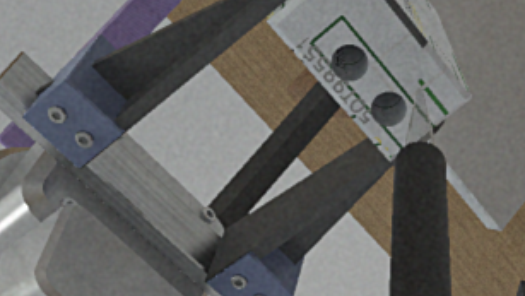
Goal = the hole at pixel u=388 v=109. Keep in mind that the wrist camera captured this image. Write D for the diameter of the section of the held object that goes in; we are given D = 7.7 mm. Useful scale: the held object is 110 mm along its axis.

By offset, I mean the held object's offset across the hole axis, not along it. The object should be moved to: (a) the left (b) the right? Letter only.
a
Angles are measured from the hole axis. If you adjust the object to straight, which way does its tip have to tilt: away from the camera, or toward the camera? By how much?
Away from the camera, 5 degrees
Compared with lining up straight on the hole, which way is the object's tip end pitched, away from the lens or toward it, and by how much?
Toward the lens, 5°
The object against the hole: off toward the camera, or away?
toward the camera
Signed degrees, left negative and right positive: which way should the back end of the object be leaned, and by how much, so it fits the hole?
+7°
